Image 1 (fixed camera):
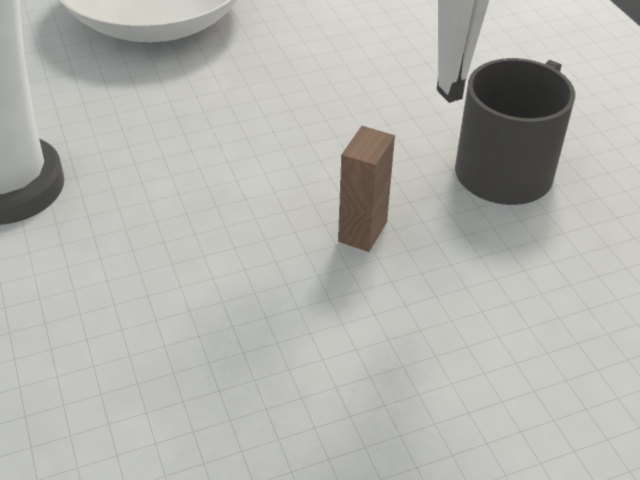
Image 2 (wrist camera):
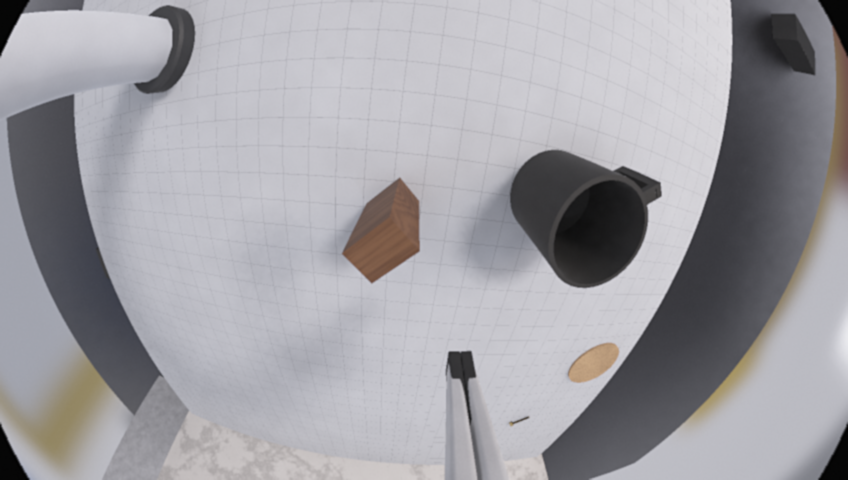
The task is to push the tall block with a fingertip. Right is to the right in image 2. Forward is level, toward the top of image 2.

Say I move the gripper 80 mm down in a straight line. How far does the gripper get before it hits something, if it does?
All the way
